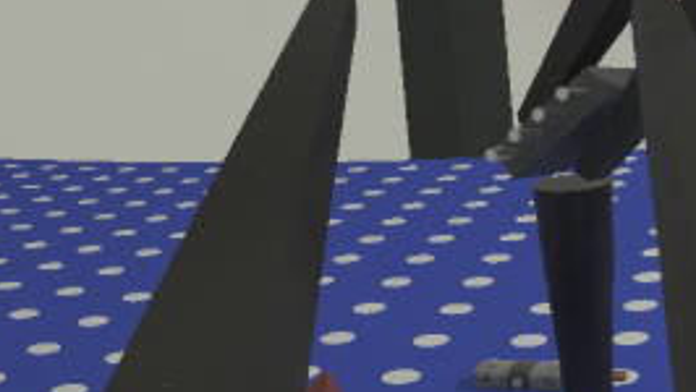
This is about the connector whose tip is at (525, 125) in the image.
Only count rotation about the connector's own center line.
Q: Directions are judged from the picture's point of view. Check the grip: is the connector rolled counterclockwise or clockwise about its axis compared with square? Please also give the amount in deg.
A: Clockwise, 15°

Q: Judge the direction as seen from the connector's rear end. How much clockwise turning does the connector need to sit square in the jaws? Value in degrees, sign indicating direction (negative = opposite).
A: 15

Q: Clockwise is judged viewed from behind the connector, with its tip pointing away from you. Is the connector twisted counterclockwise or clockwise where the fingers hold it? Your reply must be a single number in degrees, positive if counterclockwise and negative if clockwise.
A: 15

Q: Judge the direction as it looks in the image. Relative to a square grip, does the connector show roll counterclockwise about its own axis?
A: No
